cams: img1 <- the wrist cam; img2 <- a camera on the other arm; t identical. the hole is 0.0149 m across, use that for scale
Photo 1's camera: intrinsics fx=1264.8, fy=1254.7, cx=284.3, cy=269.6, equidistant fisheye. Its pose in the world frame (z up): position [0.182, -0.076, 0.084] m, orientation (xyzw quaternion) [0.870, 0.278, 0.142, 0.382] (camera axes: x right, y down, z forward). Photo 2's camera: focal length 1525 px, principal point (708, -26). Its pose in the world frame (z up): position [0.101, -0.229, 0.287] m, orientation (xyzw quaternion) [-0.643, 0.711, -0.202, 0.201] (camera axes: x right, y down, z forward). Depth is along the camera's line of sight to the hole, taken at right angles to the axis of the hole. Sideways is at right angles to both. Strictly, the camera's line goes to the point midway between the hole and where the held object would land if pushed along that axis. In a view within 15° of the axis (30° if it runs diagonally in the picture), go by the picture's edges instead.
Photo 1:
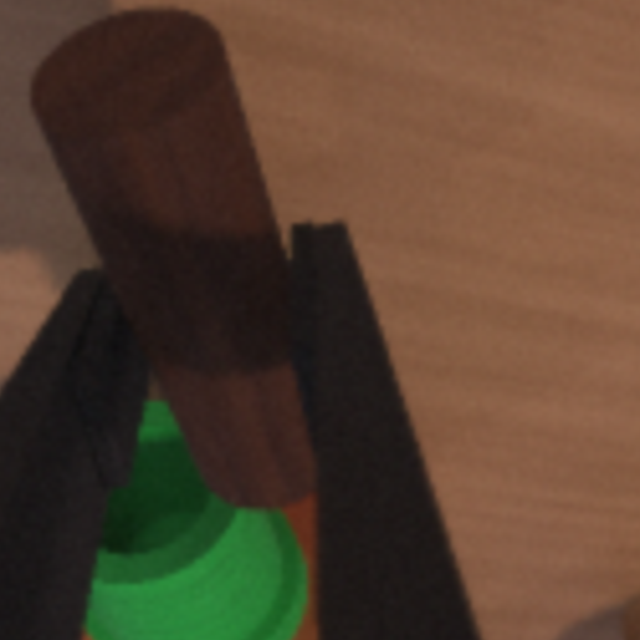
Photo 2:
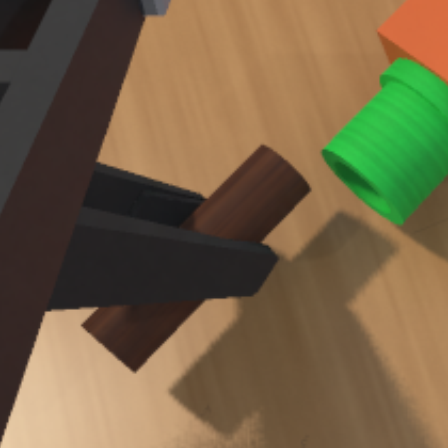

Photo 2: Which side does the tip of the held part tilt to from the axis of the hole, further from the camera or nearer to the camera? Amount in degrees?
0°

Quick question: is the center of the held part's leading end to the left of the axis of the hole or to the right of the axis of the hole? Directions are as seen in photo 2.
left

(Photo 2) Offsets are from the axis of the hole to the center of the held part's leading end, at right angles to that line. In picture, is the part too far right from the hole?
No
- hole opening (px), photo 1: (138, 488)
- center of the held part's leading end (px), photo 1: (268, 448)
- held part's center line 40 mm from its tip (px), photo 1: (146, 126)
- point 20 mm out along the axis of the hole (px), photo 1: (72, 367)
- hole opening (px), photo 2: (361, 187)
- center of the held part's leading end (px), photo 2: (285, 167)
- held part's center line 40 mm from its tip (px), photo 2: (129, 327)
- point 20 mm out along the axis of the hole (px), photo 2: (287, 265)
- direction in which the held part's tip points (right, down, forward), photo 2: [0.60, -0.68, 0.42]
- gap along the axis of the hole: 6.2 mm
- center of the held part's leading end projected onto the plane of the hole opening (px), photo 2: (308, 144)
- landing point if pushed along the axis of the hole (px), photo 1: (282, 483)
